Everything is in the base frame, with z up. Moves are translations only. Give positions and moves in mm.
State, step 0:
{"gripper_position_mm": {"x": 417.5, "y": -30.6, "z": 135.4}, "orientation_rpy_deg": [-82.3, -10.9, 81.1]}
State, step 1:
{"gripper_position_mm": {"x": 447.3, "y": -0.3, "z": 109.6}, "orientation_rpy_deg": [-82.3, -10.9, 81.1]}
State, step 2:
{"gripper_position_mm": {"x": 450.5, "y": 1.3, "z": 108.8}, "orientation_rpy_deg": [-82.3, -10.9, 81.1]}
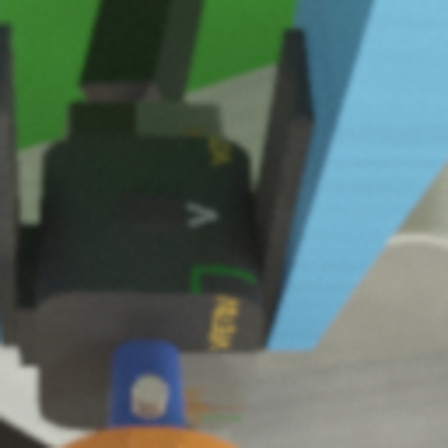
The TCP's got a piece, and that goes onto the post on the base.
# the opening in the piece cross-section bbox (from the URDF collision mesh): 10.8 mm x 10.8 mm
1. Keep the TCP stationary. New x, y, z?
{"x": 450.5, "y": 1.3, "z": 108.8}
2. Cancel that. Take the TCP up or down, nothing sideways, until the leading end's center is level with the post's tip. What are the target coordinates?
{"x": 450.5, "y": 1.3, "z": 101.2}
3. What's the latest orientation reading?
[-82.3, -10.9, 81.1]
